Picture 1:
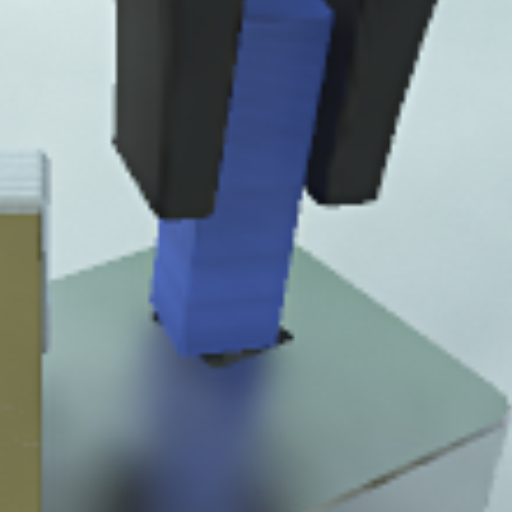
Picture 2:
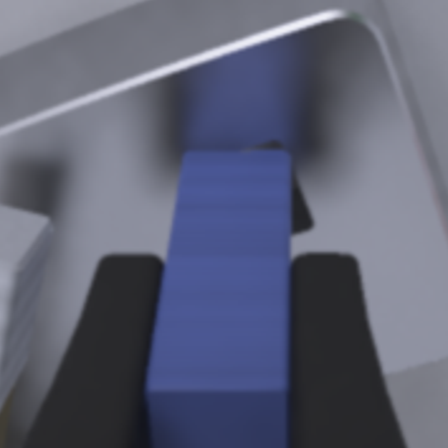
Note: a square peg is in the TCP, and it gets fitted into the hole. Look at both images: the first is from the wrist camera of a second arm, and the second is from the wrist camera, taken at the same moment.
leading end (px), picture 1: (211, 323)
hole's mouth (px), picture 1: (222, 326)
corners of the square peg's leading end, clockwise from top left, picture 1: (147, 299), (241, 289), (278, 348), (179, 359)
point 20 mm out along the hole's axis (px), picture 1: (249, 144)
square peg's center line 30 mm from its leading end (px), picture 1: (254, 38)
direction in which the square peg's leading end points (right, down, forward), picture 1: [-0.08, 0.83, 0.56]
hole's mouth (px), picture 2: (247, 200)
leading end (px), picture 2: (237, 196)
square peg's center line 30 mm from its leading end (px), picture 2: (222, 403)
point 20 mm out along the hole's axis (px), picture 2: (239, 326)
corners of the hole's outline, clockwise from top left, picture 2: (176, 171), (280, 137), (317, 228), (217, 259)
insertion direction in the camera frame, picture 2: [0.00, -0.62, 0.78]
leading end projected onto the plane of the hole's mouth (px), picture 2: (238, 195)
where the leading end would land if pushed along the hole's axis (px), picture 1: (211, 324)
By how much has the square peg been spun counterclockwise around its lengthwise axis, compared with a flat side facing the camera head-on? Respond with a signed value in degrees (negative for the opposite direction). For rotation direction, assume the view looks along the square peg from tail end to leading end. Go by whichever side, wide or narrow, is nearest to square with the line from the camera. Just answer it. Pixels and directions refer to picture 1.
+25
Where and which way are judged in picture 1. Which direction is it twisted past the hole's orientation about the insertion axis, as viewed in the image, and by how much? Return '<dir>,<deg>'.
clockwise,20
